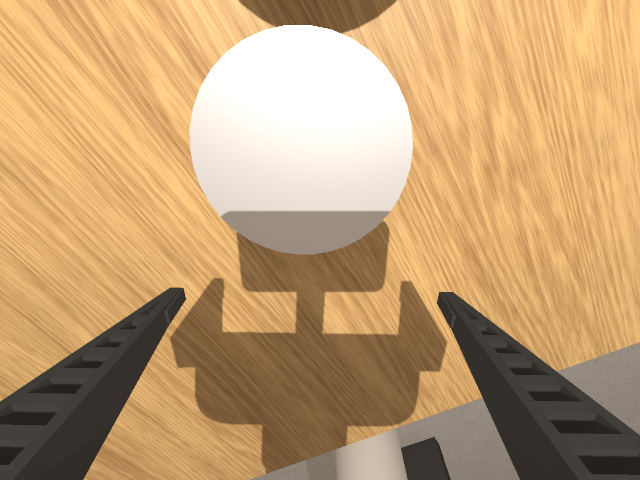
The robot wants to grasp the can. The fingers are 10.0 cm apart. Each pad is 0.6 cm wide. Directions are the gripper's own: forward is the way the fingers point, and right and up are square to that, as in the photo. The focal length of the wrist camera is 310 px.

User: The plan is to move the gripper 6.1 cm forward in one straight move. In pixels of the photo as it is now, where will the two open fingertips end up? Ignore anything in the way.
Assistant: (227, 230) and (402, 233)

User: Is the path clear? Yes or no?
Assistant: No

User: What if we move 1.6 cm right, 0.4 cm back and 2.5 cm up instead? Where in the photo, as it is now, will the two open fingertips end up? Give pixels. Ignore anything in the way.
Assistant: (212, 243) and (499, 248)

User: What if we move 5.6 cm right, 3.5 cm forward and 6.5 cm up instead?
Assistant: (330, 113) and (575, 117)

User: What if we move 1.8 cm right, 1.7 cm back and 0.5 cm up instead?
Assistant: (217, 310) and (510, 315)

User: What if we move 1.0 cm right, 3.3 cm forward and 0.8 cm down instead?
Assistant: (233, 267) and (432, 270)

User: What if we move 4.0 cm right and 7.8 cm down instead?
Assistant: (292, 421) and (490, 424)

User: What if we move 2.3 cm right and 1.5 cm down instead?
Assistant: (247, 323) and (487, 327)

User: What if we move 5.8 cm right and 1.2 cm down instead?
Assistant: (331, 319) and (573, 322)
